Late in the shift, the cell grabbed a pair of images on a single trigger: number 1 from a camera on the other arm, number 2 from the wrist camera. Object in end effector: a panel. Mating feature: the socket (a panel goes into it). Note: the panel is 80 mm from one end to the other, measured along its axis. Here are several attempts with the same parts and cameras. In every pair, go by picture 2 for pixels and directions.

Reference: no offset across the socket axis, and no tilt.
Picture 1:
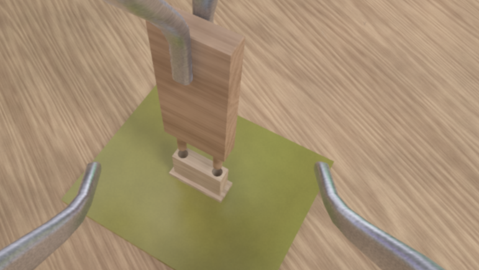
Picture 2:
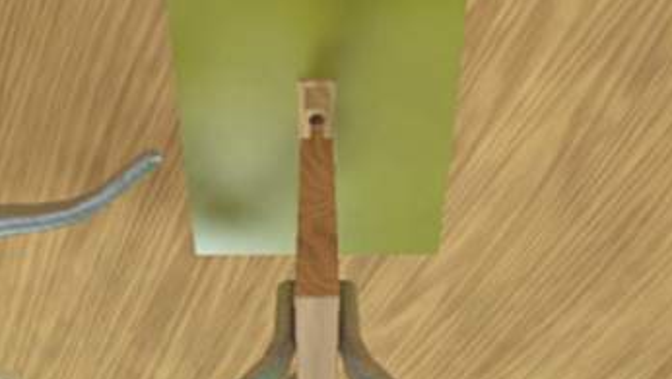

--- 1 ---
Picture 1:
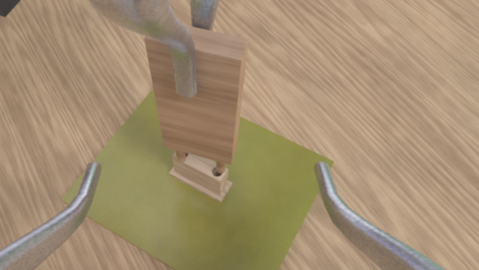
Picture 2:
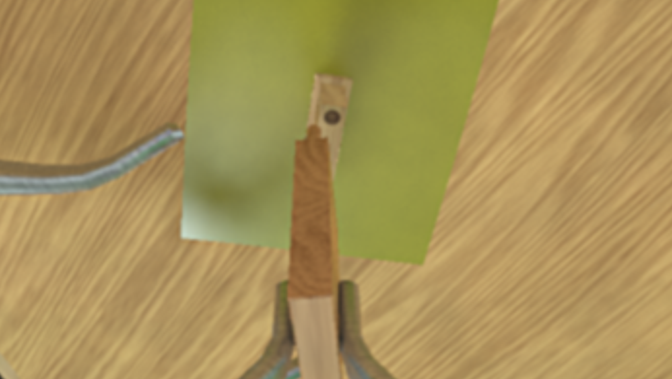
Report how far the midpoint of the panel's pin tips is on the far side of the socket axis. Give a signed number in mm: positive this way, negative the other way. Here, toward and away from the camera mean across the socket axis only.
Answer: 1.8
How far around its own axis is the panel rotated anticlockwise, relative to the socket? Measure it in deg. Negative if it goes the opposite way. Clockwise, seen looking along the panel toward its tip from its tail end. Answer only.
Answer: 14
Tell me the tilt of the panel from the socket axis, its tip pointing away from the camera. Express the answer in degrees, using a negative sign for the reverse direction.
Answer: 0
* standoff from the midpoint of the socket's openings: 4.5 mm

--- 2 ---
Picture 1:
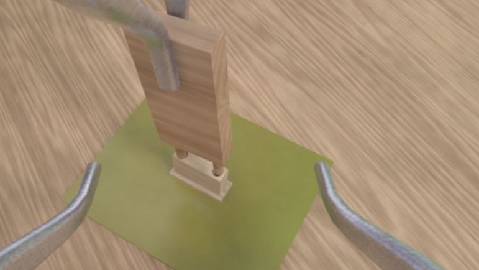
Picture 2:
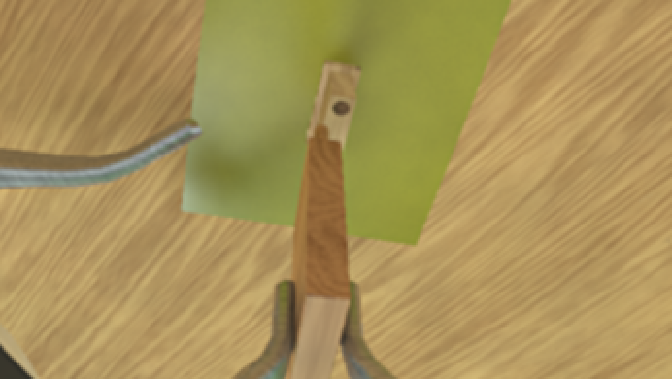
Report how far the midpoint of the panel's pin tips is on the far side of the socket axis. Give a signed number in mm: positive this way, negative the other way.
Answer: 2.0
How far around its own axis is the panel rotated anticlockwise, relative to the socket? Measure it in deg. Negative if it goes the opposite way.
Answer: 3
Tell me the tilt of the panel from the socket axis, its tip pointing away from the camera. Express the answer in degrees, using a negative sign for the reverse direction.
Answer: 5
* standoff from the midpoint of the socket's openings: 9.8 mm

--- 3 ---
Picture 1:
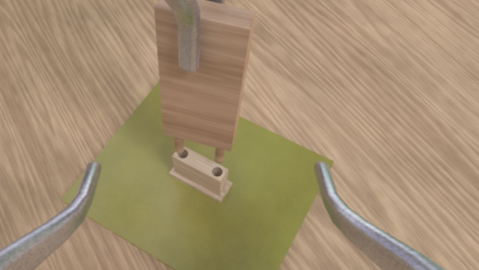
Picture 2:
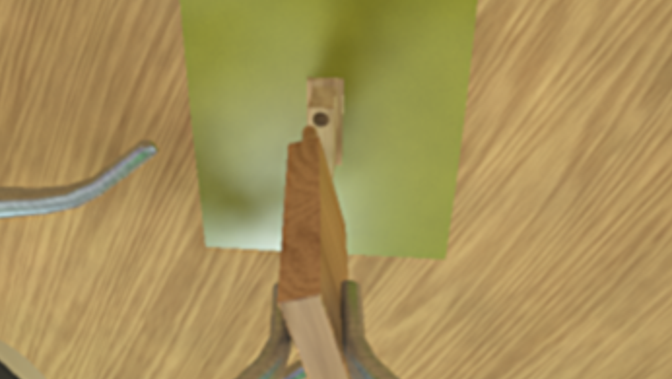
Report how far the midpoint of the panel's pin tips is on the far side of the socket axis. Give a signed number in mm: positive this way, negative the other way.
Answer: -0.2
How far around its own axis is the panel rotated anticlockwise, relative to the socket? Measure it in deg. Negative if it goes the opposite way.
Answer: 15
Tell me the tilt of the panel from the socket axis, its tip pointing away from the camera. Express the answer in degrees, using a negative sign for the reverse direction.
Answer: 1
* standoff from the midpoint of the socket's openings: 7.2 mm

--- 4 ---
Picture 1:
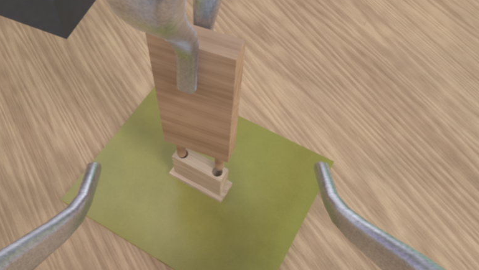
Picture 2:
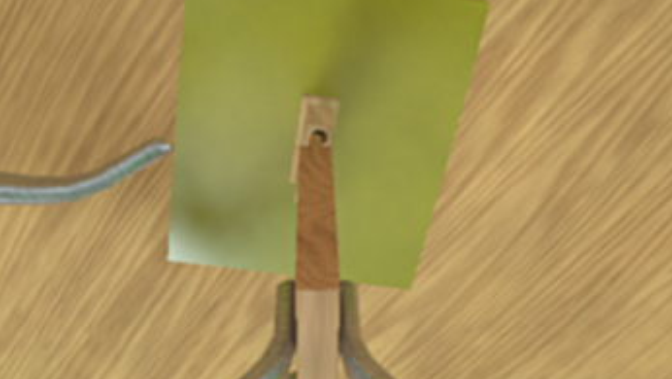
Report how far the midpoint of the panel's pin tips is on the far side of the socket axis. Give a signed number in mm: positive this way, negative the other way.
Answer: 0.1
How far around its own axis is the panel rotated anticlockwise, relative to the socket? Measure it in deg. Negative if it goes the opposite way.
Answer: 9
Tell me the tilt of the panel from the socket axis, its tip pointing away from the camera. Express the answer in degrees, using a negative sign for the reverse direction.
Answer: 0
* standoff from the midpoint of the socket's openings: 1.8 mm

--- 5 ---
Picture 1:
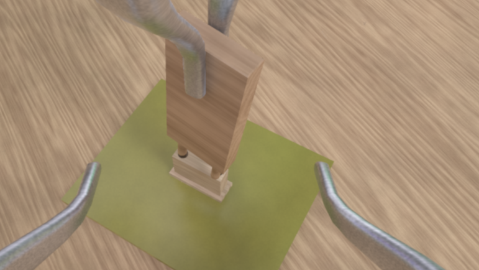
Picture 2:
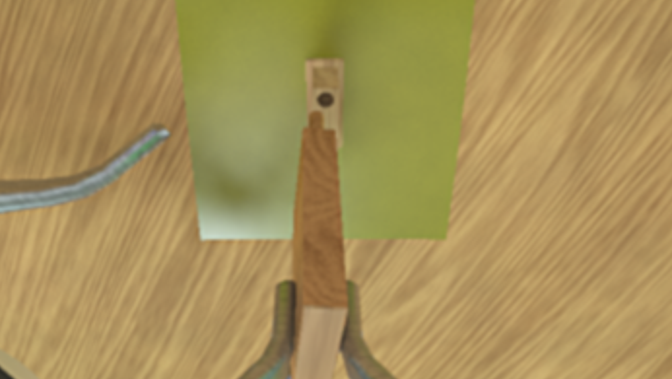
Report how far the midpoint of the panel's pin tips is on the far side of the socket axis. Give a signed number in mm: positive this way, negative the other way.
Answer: 1.6
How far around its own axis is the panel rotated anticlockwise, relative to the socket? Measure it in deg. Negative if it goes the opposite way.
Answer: -6
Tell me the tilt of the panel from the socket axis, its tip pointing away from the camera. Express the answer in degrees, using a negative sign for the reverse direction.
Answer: -5
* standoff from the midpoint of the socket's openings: 6.4 mm
